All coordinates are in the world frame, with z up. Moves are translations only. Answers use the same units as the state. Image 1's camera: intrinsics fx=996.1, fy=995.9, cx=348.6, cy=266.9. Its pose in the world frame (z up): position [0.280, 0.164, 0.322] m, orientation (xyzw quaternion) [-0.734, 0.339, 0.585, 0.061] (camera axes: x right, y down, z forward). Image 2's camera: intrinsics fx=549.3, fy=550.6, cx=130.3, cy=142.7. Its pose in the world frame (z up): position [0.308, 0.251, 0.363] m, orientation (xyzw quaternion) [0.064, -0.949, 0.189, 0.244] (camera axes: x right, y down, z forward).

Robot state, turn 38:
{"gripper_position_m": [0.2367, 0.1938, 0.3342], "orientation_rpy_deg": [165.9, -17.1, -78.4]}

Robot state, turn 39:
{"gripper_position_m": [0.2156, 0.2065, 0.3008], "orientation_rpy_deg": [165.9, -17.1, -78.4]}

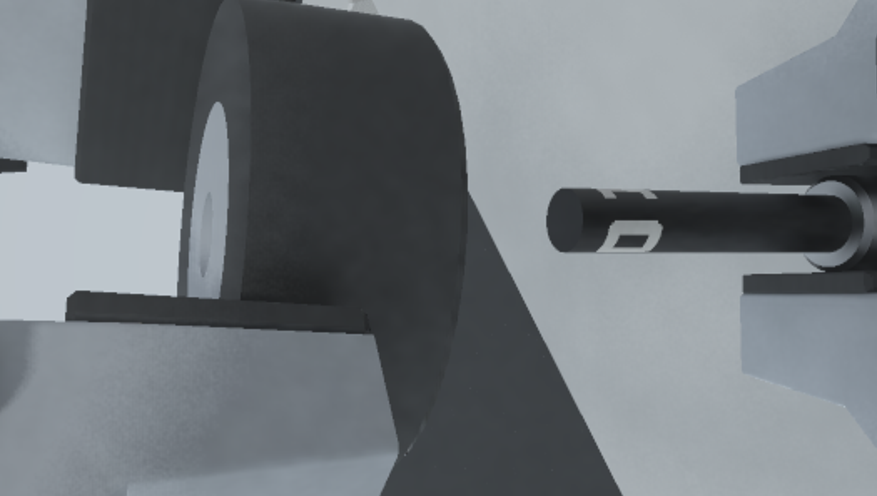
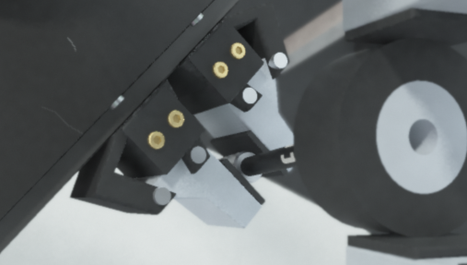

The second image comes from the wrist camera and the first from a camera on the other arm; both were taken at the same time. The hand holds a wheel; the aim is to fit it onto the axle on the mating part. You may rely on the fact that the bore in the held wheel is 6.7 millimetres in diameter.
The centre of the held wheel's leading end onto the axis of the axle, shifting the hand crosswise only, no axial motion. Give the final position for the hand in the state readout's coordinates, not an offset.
[0.2188, 0.2070, 0.3000]
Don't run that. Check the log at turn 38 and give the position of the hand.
[0.2367, 0.1938, 0.3342]
